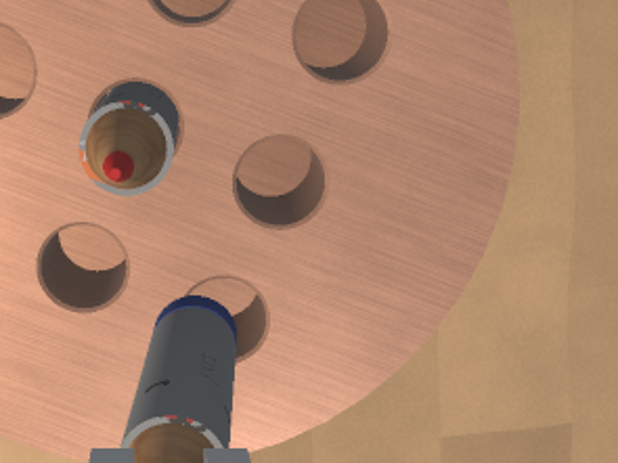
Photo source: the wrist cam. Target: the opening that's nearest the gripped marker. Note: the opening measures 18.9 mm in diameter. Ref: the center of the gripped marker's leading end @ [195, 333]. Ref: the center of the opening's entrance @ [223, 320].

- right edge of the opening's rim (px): [266, 320]
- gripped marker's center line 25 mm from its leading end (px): [188, 377]
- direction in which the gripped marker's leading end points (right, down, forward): [0.10, -0.29, 0.95]
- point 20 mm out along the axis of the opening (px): [225, 350]
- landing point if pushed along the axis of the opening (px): [195, 320]

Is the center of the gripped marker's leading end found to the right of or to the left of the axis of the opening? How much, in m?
0.0061 m left

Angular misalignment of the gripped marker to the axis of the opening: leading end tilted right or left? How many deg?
3° right

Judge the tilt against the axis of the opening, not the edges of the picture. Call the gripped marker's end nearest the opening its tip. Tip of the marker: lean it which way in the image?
Left

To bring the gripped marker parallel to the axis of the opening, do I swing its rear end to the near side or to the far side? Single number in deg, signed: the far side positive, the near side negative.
-1

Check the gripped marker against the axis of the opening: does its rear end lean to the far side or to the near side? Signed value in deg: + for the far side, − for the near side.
1
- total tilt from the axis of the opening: 3°
